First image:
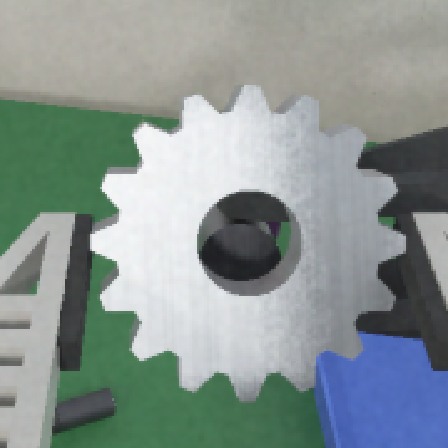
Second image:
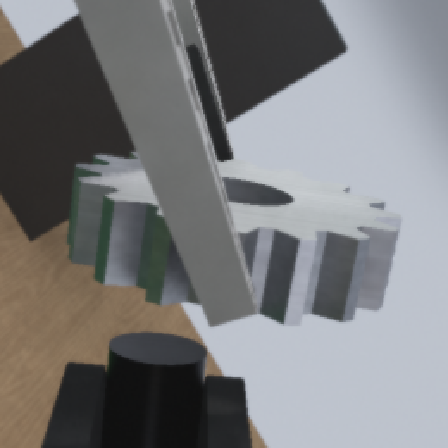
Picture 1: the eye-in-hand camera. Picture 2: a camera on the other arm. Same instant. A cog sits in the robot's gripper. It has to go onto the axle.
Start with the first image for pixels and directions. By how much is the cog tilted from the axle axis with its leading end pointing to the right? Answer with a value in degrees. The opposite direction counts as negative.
-2

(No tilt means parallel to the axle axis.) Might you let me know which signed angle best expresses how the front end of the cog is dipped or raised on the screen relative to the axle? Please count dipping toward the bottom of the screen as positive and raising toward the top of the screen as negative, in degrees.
+3°

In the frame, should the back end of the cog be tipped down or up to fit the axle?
down

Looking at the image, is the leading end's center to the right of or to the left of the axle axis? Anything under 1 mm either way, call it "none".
none

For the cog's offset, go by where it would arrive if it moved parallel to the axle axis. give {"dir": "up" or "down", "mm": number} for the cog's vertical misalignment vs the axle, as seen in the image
{"dir": "up", "mm": 8}

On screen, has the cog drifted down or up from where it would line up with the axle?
Up
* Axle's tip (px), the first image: [240, 266]
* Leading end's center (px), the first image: [241, 231]
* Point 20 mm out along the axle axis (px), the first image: [249, 301]
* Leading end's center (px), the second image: [226, 266]
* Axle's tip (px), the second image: [158, 347]
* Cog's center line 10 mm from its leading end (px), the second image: [238, 191]
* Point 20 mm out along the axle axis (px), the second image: [172, 198]
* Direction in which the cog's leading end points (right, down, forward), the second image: [-0.15, 0.92, 0.35]
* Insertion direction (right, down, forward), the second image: [-0.10, 0.94, 0.31]
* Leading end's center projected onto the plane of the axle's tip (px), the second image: [216, 352]
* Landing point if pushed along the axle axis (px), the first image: [236, 216]
